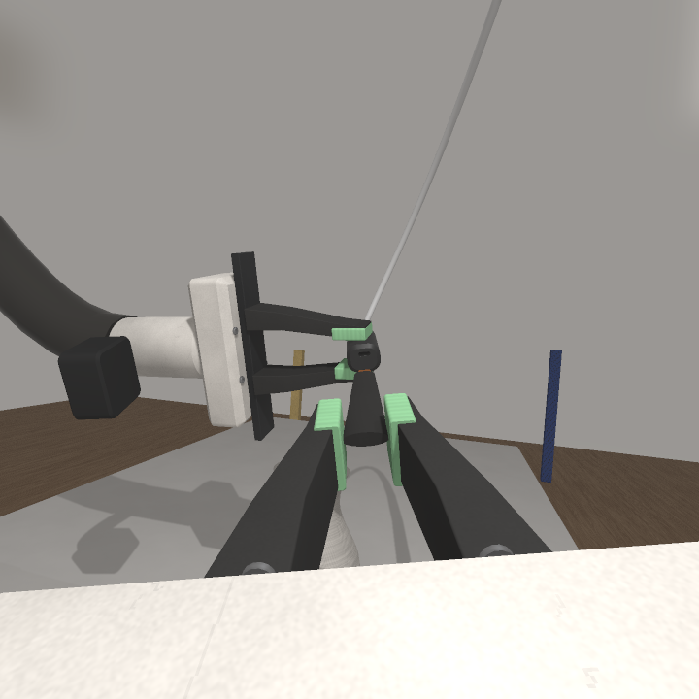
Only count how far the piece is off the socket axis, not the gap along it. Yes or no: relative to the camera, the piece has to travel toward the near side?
No

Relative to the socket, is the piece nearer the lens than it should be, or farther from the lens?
Nearer

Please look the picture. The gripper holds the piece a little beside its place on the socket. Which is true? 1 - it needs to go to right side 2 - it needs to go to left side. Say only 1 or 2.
1

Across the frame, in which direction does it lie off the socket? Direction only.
left

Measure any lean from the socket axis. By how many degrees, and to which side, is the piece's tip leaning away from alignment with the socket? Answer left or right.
2 degrees, right
